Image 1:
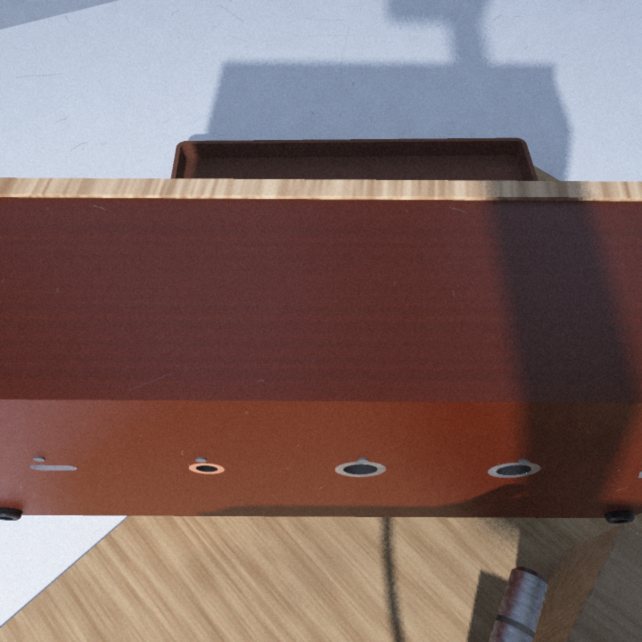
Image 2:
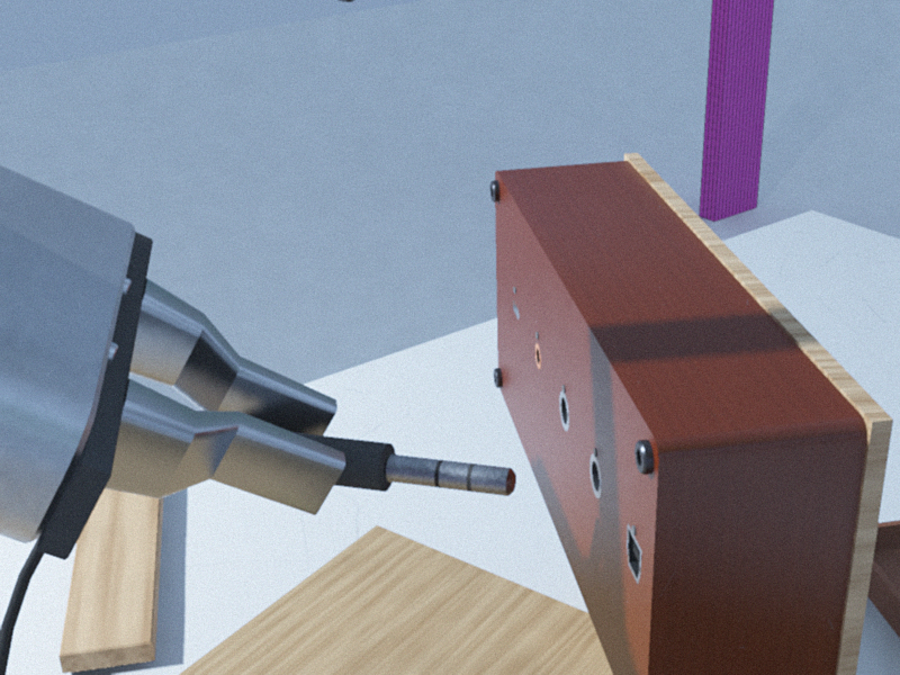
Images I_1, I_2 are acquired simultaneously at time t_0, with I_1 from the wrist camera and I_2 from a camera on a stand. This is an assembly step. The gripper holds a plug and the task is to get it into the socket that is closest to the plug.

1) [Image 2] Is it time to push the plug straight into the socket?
No. Tilt the plug's tail end 13 degrees down in the image and 24 degrees towards the camera, pivoting on its leading end. Shift the plug 0.6 mm down in the image. Then slide it straight in.
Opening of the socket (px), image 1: (513, 470)
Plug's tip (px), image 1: (531, 572)
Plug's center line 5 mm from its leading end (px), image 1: (522, 600)
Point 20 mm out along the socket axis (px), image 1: (534, 582)
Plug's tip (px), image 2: (513, 482)
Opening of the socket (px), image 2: (595, 476)
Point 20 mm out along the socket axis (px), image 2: (507, 485)
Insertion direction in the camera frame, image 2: [0.99, -0.09, 0.12]
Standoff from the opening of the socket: 18.5 mm
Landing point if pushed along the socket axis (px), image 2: (595, 473)
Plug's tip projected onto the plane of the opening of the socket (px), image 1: (512, 469)
